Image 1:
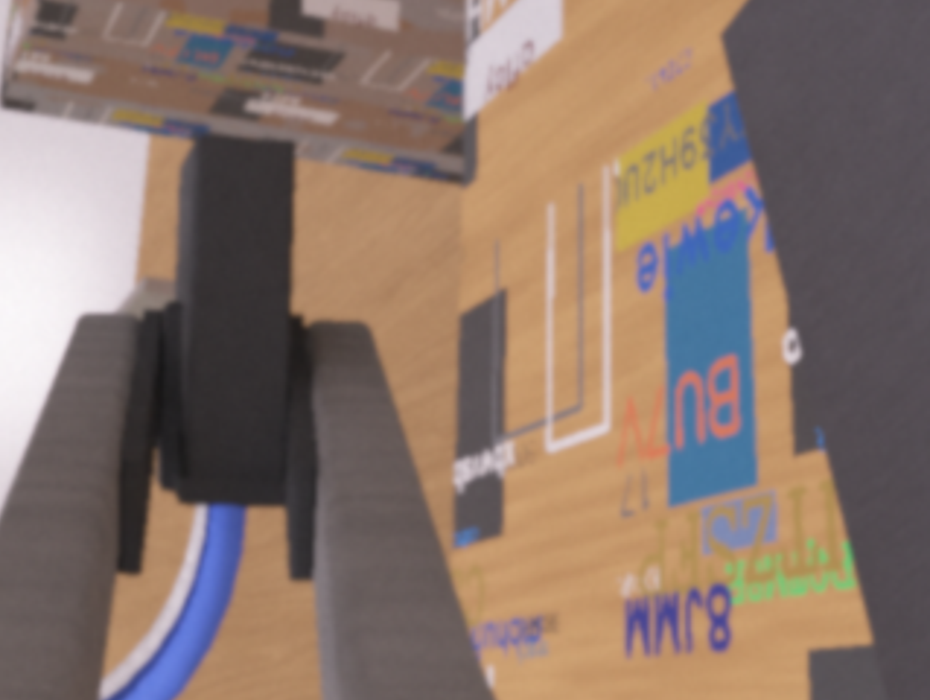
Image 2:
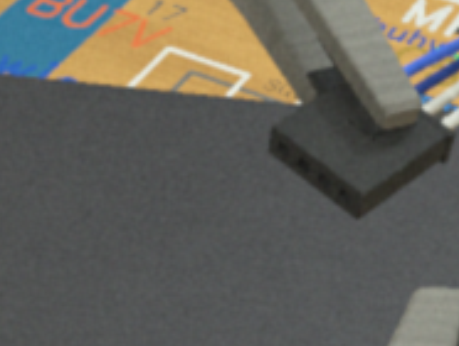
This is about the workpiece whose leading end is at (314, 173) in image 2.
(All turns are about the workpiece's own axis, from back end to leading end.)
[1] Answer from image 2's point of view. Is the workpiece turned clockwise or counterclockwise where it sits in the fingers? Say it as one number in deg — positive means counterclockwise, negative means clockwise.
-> 4
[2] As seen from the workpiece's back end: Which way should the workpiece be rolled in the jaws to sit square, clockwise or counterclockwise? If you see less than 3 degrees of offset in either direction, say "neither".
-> Counterclockwise
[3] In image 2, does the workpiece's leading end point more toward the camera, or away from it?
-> Toward
